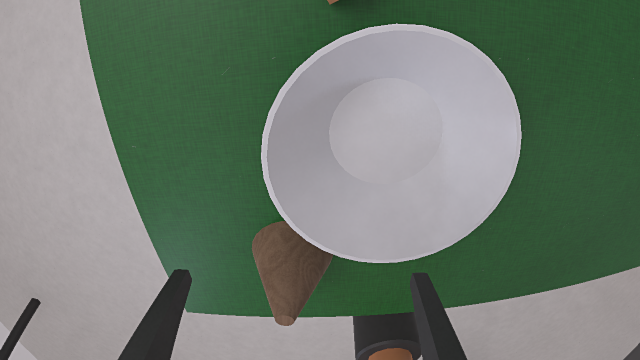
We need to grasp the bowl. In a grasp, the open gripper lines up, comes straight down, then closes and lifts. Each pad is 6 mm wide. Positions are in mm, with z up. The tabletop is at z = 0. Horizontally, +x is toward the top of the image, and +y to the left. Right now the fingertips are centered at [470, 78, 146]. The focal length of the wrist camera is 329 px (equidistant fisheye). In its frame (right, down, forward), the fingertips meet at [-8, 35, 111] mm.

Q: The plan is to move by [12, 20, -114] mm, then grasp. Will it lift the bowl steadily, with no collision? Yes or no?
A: No
